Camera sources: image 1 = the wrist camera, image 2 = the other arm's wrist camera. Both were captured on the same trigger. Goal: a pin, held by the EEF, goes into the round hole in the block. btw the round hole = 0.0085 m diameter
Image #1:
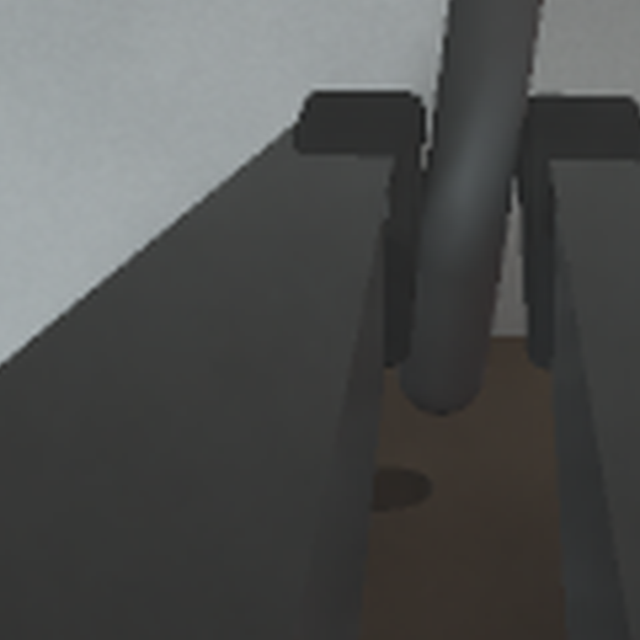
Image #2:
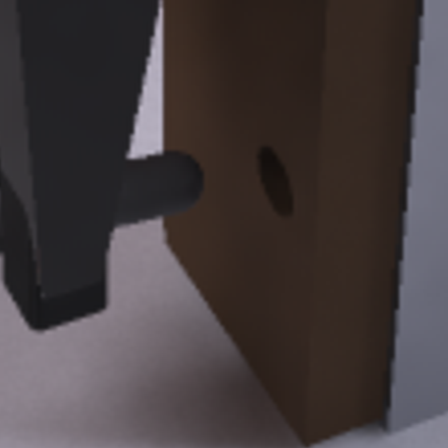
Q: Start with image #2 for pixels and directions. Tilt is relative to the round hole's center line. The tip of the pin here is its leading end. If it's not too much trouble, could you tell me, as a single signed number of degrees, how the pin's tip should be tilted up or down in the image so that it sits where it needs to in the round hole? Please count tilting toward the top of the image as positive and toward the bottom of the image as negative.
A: +7°
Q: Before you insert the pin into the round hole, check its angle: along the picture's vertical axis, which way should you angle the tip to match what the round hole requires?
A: Up
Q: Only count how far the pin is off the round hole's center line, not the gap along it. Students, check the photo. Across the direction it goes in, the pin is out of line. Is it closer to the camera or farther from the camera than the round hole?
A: Farther
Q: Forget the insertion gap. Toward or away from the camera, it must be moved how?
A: Toward the camera
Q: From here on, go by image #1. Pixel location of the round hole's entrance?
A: (381, 488)
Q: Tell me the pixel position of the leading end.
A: (435, 410)
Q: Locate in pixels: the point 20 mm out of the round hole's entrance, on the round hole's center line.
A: (375, 247)
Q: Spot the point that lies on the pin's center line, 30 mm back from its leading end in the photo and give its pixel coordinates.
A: (490, 38)
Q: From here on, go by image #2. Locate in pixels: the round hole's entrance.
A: (275, 182)
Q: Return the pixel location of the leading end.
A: (202, 175)
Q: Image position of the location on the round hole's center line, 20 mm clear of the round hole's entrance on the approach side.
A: (109, 242)
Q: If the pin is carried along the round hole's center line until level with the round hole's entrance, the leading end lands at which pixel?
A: (256, 155)
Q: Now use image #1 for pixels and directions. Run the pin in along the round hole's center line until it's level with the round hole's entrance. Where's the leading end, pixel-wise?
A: (437, 488)
